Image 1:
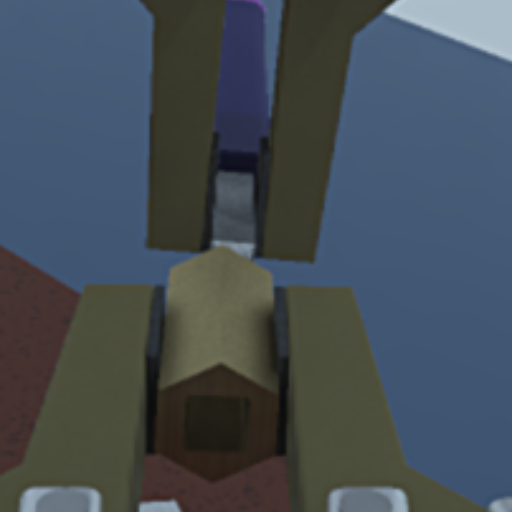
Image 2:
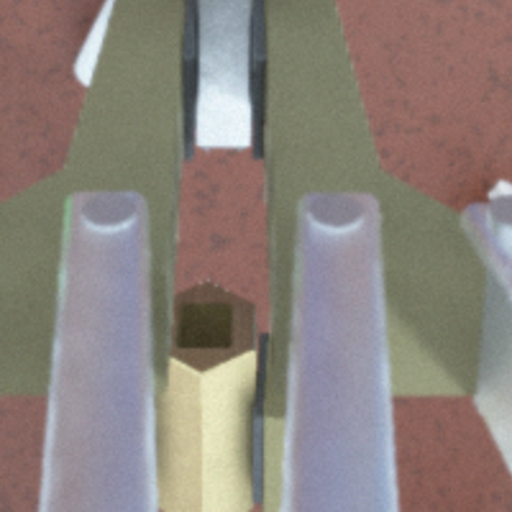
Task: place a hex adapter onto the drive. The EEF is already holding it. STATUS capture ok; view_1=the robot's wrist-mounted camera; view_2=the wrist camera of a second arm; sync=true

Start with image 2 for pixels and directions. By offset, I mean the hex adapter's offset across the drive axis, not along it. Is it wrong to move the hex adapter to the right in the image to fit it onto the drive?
No
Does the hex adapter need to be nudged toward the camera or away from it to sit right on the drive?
Away from it
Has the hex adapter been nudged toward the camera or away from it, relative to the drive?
Toward it
